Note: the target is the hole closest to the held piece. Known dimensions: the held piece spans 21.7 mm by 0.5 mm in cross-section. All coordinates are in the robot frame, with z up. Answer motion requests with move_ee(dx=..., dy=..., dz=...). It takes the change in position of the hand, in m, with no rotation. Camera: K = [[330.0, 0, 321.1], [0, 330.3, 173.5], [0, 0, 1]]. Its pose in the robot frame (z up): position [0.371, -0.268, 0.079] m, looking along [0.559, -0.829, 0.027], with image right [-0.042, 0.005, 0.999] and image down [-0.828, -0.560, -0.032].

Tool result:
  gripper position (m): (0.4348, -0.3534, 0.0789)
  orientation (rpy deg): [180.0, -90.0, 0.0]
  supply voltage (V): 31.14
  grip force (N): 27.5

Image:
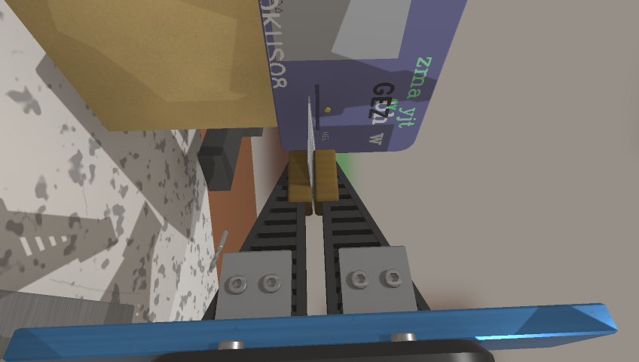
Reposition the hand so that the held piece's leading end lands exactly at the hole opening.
move_ee(dx=0.0036, dy=0.0024, dz=0.0019)

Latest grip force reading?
27.5 N
